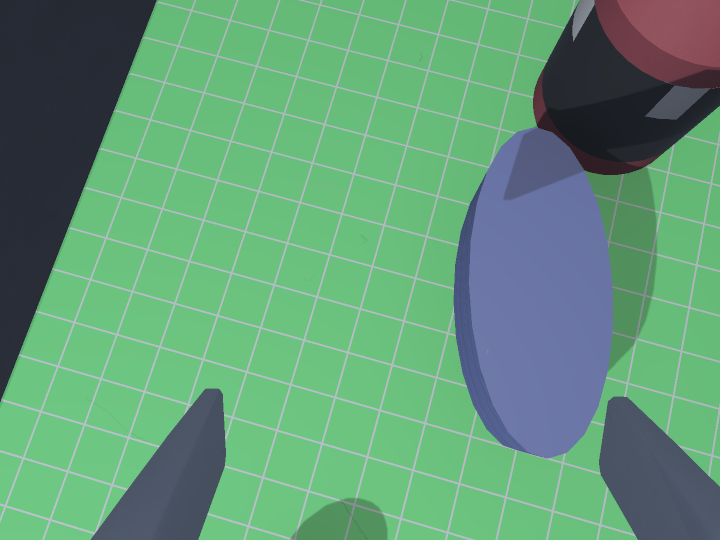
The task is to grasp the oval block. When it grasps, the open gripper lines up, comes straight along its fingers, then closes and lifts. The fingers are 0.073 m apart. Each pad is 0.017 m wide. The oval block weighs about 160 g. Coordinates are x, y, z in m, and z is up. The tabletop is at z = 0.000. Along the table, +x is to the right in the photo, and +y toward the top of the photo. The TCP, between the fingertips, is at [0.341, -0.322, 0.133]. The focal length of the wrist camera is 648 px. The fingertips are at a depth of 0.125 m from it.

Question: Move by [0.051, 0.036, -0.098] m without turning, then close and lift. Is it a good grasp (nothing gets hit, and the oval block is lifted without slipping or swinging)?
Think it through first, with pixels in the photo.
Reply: Open fingertips: [431, 313] and [638, 317]
Their height above the table: 0.035 m
Way in: clear.
The fingers overlap it by 0.010 m from their tips.
Width at the pads: 0.048 m
Once gripped, the pads press on it head-on.
Weight: about 160 g
Center of mass: [526, 293]
The pads can hold that.
Answer: Yes

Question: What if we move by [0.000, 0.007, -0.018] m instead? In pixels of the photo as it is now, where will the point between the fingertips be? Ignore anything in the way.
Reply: [406, 391]

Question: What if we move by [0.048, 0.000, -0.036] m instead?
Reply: [597, 424]

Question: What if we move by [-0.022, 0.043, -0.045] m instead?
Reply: [317, 262]

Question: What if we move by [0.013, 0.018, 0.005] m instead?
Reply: [481, 334]
